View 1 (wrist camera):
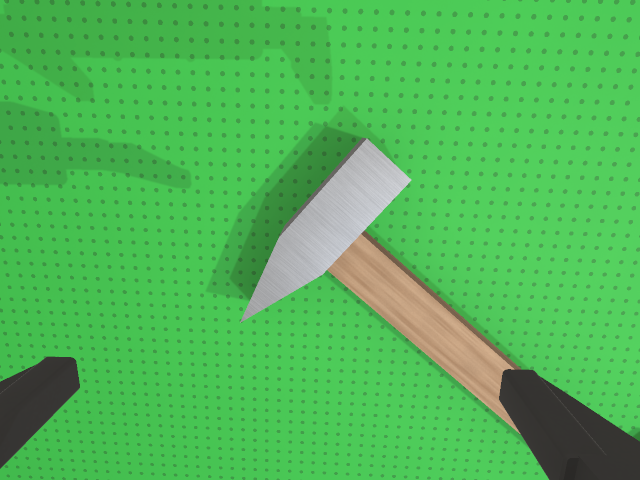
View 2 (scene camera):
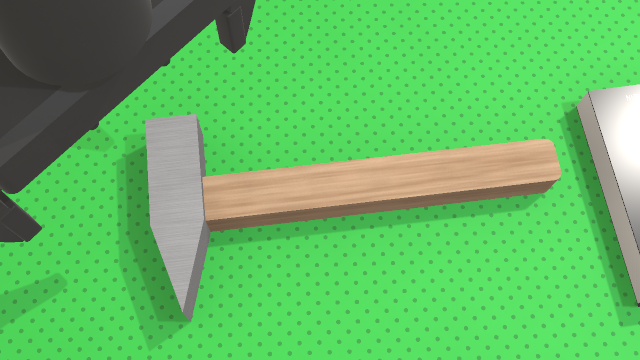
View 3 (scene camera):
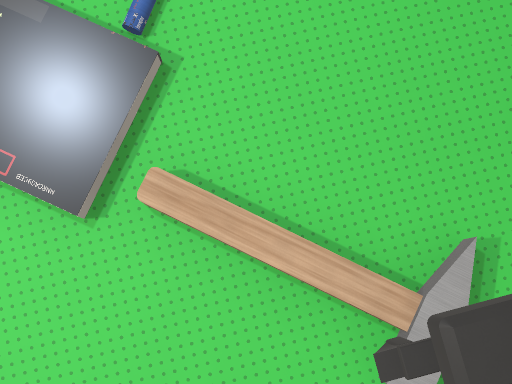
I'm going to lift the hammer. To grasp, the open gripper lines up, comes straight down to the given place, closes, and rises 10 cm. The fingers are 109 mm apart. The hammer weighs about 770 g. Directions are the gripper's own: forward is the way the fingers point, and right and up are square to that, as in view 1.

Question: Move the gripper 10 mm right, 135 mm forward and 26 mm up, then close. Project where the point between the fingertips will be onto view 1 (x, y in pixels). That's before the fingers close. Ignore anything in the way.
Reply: (329, 199)

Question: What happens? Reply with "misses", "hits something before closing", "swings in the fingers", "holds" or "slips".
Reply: swings in the fingers
